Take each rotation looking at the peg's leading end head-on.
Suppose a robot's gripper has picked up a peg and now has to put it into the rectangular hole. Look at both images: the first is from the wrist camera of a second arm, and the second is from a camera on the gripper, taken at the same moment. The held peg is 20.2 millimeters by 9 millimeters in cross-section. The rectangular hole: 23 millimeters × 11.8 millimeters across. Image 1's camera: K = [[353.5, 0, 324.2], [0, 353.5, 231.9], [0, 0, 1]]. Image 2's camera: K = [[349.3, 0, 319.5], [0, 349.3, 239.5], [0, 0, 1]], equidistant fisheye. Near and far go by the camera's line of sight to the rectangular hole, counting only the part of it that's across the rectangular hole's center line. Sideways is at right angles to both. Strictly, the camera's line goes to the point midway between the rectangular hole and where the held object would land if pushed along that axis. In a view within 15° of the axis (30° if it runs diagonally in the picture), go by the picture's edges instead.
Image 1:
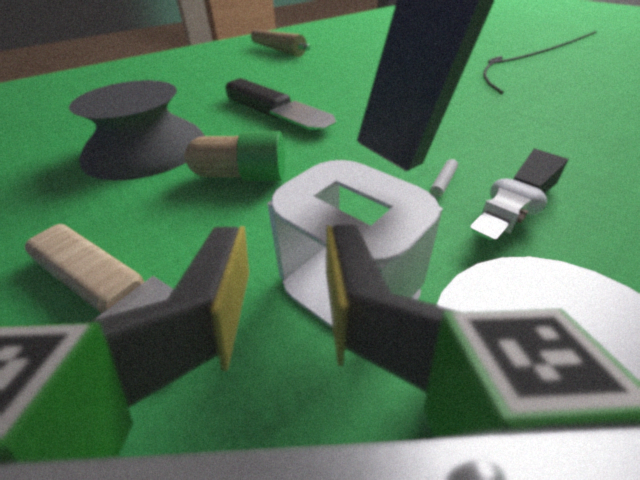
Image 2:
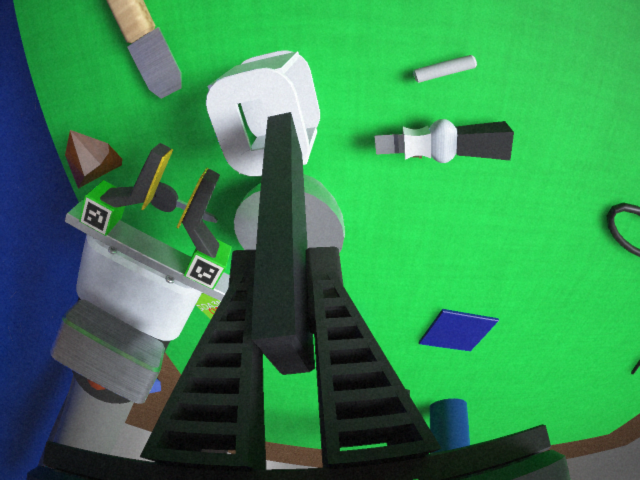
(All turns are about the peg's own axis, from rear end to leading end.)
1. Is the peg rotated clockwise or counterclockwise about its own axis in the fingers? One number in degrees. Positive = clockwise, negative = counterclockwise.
+12

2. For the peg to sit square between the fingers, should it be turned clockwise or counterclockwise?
counterclockwise
